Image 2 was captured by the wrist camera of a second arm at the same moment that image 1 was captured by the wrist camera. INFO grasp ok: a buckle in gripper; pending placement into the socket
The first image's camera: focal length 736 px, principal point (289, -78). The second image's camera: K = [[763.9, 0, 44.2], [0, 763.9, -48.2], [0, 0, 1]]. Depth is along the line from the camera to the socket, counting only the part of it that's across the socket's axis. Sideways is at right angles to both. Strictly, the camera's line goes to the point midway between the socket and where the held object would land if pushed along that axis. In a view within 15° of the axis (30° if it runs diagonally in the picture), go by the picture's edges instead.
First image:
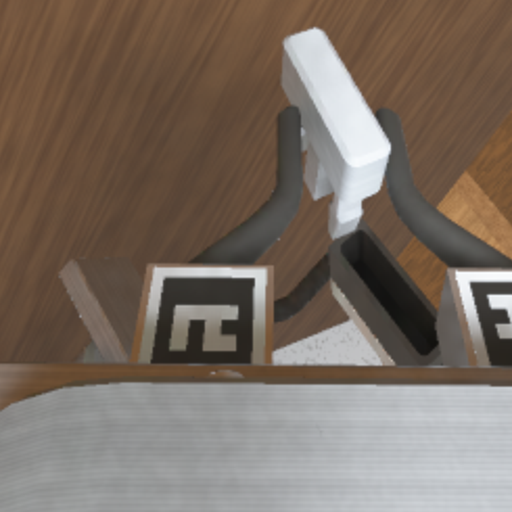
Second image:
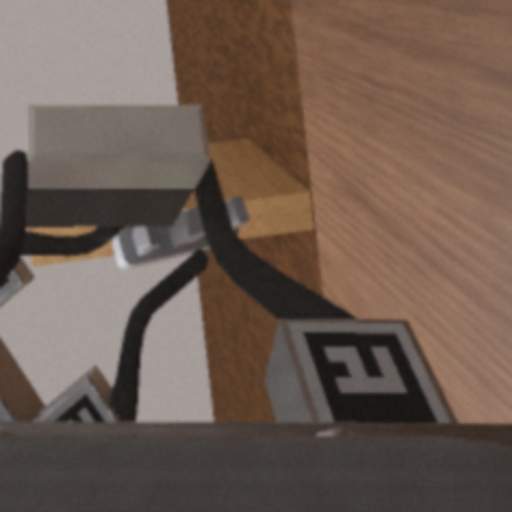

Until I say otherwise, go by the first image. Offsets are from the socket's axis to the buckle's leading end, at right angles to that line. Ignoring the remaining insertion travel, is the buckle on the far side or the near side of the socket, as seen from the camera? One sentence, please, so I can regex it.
It is on the far side.
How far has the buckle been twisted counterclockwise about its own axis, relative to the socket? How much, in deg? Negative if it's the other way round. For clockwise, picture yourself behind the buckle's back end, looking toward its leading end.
-12.7
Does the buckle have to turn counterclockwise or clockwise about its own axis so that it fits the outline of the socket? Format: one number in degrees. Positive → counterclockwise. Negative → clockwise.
12.7
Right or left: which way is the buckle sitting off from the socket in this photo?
left
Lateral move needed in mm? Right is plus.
14.1 mm
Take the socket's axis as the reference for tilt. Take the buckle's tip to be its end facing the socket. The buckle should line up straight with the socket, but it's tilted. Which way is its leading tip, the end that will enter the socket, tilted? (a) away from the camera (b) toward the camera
b
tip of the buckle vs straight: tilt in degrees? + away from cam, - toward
-5.7°
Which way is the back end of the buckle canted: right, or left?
It's canted right.
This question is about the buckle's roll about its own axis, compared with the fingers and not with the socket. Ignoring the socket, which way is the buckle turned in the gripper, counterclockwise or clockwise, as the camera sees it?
It's turned counterclockwise in the gripper.
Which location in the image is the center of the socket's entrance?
(390, 289)
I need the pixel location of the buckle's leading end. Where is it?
(320, 186)
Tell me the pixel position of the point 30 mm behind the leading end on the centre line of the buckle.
(332, 105)
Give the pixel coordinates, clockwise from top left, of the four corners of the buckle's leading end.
(287, 146), (309, 137), (356, 229), (332, 240)
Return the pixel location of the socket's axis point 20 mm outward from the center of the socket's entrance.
(394, 258)
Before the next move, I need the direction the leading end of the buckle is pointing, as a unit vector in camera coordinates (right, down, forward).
[-0.04, 0.72, 0.69]
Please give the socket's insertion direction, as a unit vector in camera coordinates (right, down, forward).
[0.07, 0.66, 0.75]
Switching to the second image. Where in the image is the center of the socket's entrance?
(98, 202)
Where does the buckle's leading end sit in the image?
(197, 220)
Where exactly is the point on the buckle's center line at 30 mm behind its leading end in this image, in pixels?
(172, 238)
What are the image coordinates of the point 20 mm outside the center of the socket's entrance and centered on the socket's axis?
(90, 231)
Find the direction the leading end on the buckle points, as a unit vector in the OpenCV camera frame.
[0.02, -0.46, -0.89]
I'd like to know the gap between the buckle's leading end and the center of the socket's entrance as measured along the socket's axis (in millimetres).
10.7 mm
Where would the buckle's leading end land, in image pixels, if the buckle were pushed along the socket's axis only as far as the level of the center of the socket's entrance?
(207, 204)
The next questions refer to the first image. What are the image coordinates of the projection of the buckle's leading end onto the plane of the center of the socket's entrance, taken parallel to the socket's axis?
(322, 205)
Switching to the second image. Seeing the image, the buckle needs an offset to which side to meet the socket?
The left
